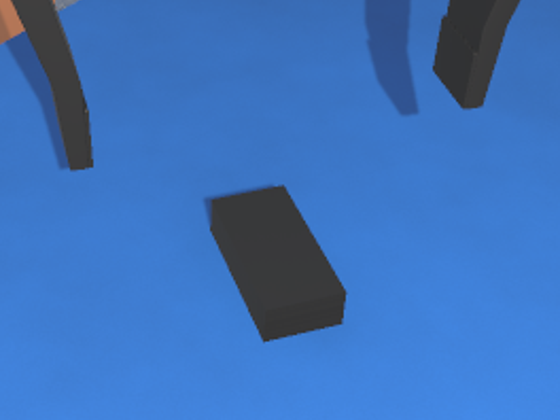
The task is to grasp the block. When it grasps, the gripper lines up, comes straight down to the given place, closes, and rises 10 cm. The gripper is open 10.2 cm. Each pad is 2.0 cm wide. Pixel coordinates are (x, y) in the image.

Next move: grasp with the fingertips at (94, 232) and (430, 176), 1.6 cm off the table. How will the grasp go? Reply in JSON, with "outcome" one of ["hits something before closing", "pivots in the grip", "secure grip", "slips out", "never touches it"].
{"outcome": "never touches it"}
